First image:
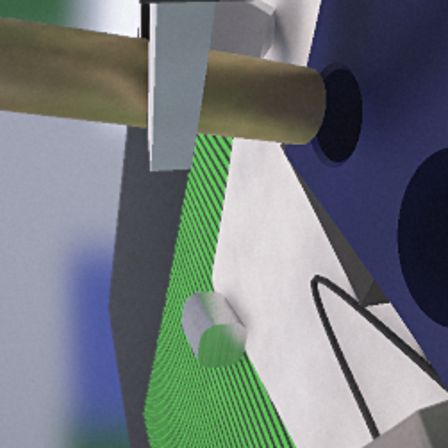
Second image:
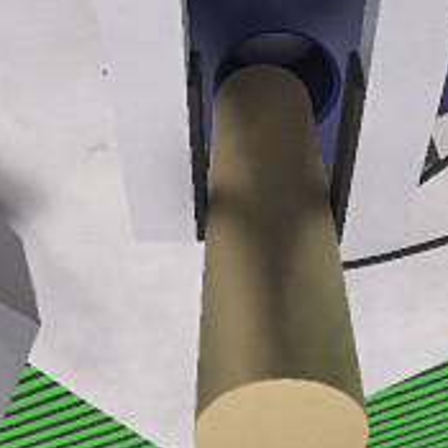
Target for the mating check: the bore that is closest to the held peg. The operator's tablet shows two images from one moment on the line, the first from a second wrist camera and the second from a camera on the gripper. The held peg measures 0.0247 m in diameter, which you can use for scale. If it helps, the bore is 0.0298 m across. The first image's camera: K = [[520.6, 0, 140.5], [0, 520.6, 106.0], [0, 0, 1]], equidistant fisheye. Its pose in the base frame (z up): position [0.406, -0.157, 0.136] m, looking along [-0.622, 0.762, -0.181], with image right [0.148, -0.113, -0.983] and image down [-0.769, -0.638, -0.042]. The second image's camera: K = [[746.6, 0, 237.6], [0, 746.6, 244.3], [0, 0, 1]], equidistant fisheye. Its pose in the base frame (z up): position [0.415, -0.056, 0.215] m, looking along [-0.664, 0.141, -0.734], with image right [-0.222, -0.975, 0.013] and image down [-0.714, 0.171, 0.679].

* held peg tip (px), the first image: (303, 105)
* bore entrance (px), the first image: (333, 115)
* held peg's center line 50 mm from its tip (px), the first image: (153, 84)
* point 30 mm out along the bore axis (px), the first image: (246, 111)
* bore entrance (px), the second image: (277, 86)
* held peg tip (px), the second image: (262, 109)
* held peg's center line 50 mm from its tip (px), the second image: (269, 223)
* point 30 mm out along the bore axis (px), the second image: (285, 154)
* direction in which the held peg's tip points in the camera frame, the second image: [0.00, -0.59, 0.81]
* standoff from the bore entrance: 9.0 mm
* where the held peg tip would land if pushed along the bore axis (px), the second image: (261, 91)
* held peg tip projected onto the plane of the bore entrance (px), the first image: (327, 107)
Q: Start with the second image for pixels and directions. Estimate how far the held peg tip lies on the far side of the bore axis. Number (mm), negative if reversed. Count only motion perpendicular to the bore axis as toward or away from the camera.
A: +1.0
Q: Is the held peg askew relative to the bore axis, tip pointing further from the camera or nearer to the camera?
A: further
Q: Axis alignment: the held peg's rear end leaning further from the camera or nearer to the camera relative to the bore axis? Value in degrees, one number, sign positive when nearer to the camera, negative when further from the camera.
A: +6
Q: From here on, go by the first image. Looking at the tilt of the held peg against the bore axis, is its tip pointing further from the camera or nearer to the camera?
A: further
